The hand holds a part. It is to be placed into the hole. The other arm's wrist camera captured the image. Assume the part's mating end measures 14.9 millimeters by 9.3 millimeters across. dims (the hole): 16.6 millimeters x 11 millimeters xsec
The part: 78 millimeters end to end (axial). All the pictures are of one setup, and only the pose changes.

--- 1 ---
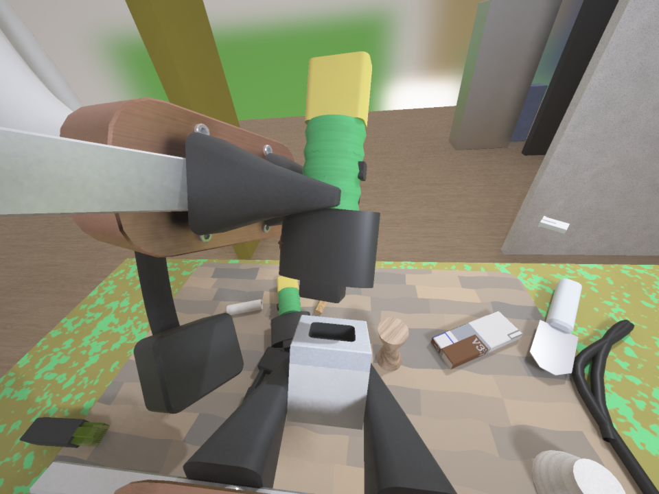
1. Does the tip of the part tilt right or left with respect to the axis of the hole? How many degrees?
0.0 degrees

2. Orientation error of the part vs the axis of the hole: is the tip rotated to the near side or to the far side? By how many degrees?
Near side, 7.5 degrees

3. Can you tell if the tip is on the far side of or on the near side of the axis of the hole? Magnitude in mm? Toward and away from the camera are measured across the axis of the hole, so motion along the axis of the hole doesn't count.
Far side, 1 mm

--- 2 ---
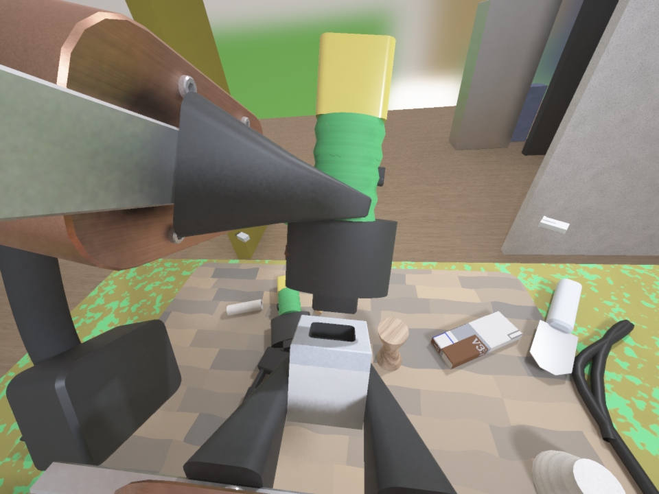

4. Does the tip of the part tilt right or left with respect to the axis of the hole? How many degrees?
Right, 0.1 degrees

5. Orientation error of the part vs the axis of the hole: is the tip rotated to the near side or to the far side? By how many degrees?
Far side, 0.8 degrees

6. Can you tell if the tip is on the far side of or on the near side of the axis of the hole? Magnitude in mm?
Near side, 2 mm

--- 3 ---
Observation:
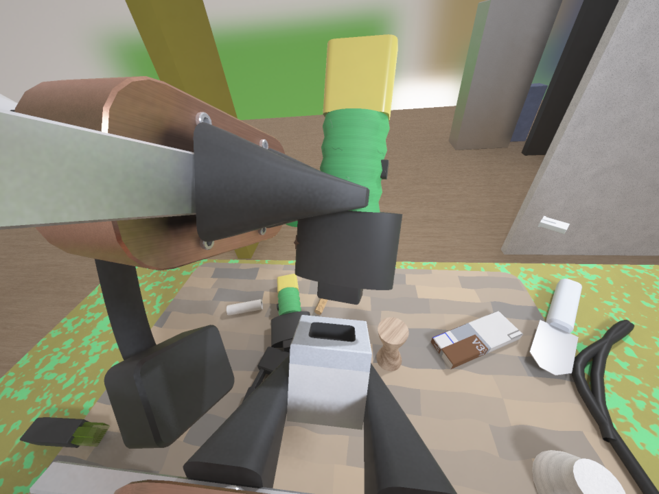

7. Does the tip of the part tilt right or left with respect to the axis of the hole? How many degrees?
0.0 degrees

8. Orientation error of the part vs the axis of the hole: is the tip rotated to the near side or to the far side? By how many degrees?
Near side, 1.2 degrees

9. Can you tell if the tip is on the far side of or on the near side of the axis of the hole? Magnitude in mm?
Far side, 1 mm

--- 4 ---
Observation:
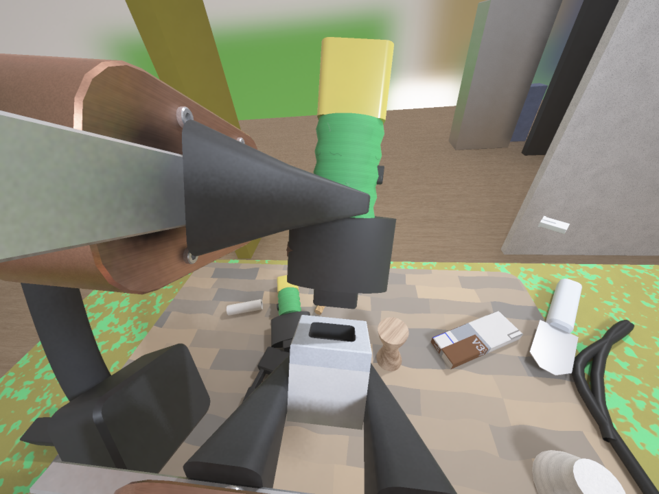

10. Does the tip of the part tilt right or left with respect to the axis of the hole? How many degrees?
0.0 degrees

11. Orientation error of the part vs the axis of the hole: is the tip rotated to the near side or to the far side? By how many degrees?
0.0 degrees

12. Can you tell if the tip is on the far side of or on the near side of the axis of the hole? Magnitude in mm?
0 mm
